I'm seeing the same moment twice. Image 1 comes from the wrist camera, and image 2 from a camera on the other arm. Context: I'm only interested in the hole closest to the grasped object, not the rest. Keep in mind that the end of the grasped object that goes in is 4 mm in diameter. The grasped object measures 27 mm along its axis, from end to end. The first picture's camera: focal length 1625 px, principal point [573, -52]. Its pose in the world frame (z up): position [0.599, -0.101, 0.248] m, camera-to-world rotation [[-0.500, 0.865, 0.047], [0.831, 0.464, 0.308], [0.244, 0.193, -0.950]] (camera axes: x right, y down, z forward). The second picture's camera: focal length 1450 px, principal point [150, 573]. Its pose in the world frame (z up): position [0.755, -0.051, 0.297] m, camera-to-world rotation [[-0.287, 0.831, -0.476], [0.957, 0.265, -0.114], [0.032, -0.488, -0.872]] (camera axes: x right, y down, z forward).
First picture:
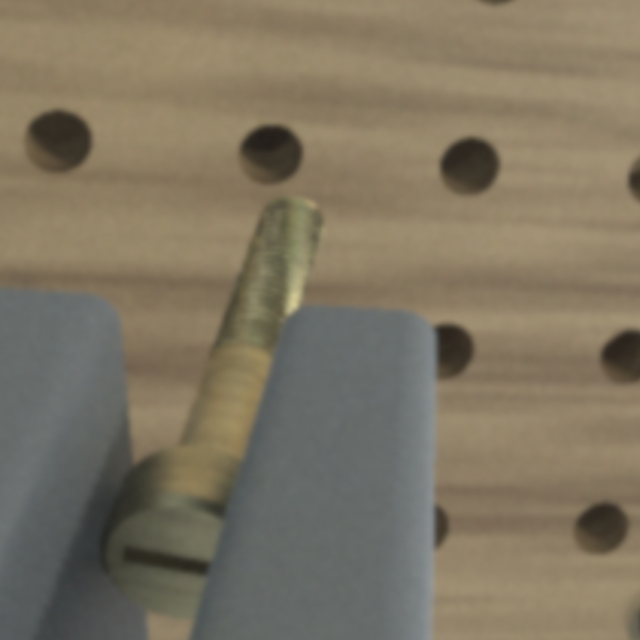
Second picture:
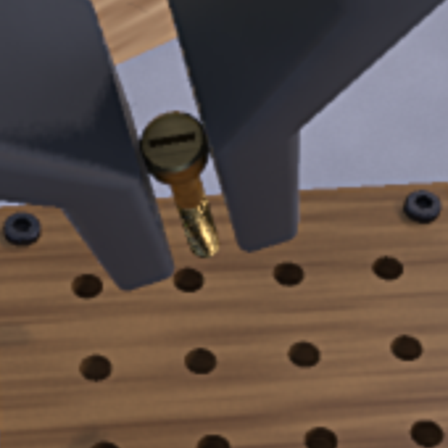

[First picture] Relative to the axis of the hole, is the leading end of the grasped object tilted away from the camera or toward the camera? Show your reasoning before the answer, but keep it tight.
Leading end at [292, 221]
20 mm back along its center line: [217, 450]
If it were straight, that would be at [325, 365]
The difference has a component of 66.2 px away from the camera
At about 18.59 px/mm, that's 66.2 / 18.59 = 3.6 mm
Its back end leans asin(3.6 / 20) = 10° that way, so its leading end points toward the camera
Answer: toward
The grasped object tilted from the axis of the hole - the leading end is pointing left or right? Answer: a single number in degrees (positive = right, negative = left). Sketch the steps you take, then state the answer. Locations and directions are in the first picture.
Leading end at [292, 221]
20 mm back along its center line: [217, 450]
If it were straight, that would be at [325, 365]
The difference has a component of 125.1 px left
At about 20.92 px/mm, that's 125.1 / 20.92 = 6.0 mm
Its back end leans asin(6.0 / 20) = 17° that way, so its leading end points right
Answer: 17
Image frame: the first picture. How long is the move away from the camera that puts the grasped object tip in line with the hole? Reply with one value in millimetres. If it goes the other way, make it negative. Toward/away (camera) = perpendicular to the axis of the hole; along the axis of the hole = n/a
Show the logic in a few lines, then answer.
The first picture: leading end at [292, 221], hole at [270, 154]
The second picture: leading end at [204, 245], hole at [200, 361]
Let g be the gap along the axis, d the offset away from the first picture's camera, and s the offset to the right in the first picture
s ≈ 0.4 mm
In the first picture it looks 4.2 mm out along the axis: 0.32 g + 0.95 d - 0.01 s = 4.2
In the second picture it looks 15.0 mm out along the axis: 0.61 g - 0.69 d + 0.39 s = 15.0
Solving: g = 21.2 mm, d = -2.7 mm
Answer: 2.7
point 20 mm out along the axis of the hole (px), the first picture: [292, 256]
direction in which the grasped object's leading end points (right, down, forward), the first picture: [0.03, -0.41, 0.91]
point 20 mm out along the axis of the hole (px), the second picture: [210, 266]
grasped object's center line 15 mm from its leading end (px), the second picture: [188, 191]
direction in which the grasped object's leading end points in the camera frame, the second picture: [0.17, 0.21, 0.96]
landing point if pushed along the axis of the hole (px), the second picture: [195, 346]
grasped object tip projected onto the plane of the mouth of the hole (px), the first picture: [269, 119]
